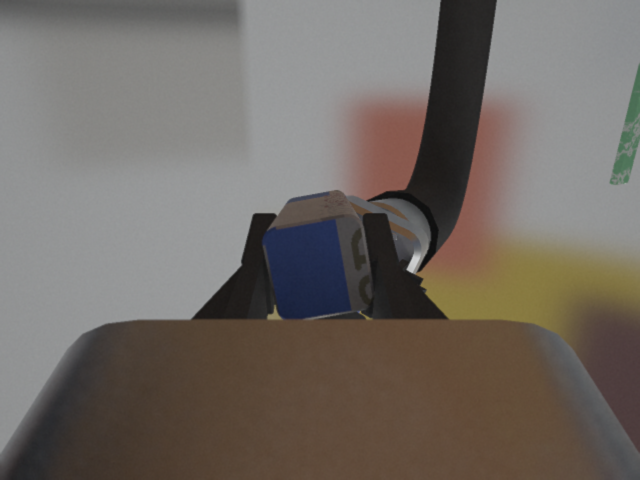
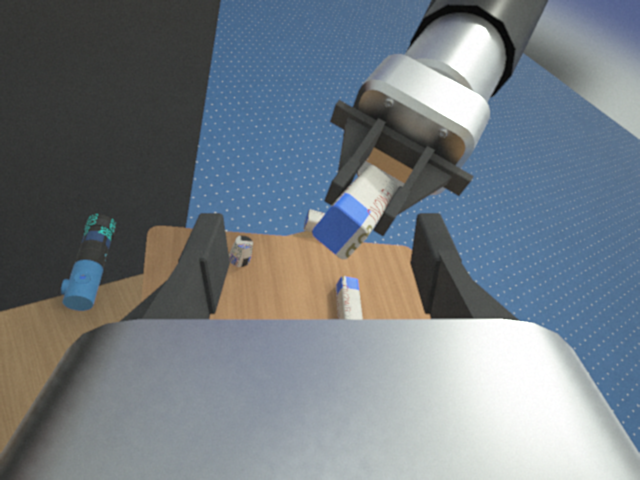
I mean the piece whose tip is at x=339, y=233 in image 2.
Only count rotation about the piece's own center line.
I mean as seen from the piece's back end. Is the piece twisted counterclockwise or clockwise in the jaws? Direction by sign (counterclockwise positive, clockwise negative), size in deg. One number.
10.3
